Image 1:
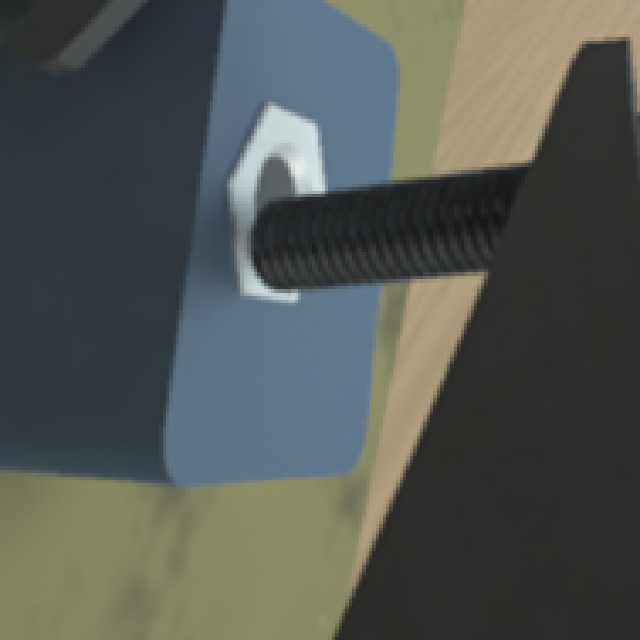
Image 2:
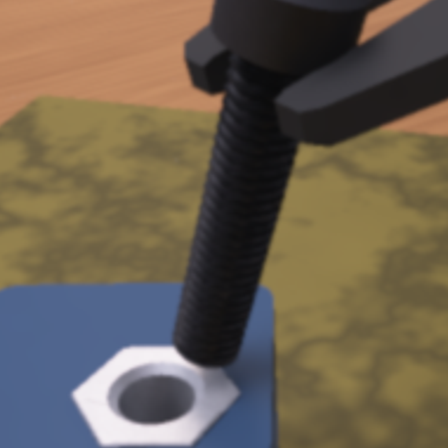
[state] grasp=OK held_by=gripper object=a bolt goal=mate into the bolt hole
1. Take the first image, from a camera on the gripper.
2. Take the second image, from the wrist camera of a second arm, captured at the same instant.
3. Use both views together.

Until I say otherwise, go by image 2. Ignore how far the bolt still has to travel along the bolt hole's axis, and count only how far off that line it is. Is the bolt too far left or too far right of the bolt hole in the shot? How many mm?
Right, 9.3 mm
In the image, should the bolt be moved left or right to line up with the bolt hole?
Left
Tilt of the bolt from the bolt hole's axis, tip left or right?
Left
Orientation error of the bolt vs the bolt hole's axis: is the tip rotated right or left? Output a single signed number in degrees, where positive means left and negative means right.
14
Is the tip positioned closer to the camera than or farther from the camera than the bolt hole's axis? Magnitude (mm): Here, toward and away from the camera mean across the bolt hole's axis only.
Farther, 4.9 mm
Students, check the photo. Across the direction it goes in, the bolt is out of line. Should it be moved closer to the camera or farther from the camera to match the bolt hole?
Closer
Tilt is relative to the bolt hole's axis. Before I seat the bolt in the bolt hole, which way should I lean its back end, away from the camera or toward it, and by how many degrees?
Away from the camera, by 7 degrees.
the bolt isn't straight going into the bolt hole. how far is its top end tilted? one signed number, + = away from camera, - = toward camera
-7°
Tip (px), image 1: (278, 245)
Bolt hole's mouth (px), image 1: (283, 203)
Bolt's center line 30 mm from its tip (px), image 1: (470, 222)
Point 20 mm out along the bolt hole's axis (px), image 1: (419, 205)
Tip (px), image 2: (205, 345)
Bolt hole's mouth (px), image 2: (155, 392)
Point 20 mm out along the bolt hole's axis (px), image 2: (140, 292)
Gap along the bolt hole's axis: 4.6 mm
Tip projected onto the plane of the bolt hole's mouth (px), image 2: (207, 366)
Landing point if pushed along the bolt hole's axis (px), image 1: (247, 245)
